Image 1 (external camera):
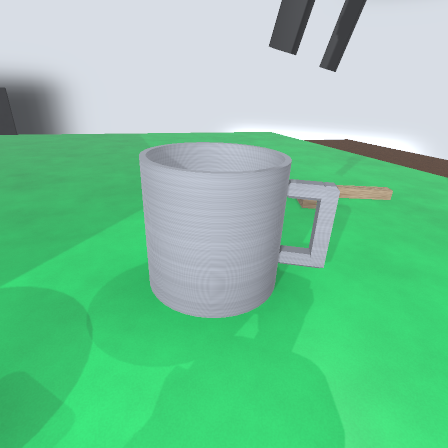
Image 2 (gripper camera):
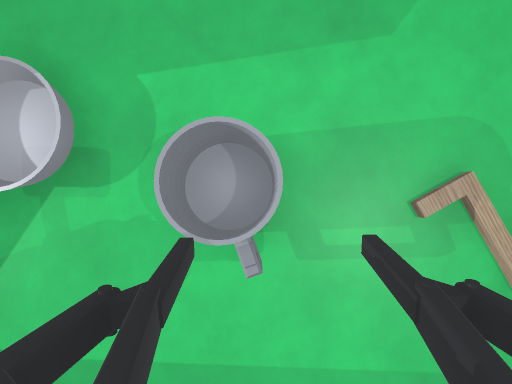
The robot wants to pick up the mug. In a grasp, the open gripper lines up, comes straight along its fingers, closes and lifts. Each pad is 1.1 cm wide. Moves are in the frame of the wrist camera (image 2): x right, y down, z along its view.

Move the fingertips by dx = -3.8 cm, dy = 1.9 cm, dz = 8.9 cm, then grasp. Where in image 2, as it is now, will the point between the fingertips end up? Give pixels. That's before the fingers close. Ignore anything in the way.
(221, 251)

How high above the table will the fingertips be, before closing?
4.3 cm

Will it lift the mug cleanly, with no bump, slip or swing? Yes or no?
Yes

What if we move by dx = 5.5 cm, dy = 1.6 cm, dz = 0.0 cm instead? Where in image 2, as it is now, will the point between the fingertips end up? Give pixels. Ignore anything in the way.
(385, 277)

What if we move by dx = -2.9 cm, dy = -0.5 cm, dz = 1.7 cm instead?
(224, 231)
